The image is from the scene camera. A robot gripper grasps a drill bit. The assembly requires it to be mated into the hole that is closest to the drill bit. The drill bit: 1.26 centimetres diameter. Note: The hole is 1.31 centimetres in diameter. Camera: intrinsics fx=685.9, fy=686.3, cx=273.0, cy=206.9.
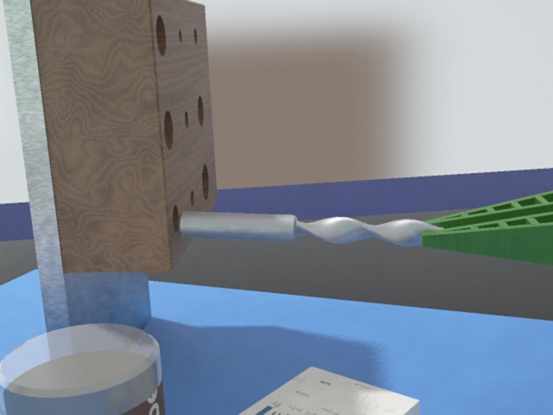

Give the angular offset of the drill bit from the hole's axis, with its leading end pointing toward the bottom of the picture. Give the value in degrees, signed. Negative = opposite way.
-3

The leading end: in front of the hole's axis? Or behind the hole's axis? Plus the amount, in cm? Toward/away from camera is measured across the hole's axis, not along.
0.26 cm in front

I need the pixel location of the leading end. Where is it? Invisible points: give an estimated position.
(180, 224)

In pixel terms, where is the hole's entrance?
(175, 218)

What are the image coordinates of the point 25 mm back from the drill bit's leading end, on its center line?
(232, 226)

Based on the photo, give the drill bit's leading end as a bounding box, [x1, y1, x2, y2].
[178, 213, 182, 234]

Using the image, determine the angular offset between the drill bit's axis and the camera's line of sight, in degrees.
78

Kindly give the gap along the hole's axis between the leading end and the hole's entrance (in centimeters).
0.27

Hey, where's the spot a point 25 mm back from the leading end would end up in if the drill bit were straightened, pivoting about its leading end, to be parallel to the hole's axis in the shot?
(232, 223)

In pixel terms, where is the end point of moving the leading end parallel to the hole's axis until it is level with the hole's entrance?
(174, 224)

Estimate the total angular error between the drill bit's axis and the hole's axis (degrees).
4
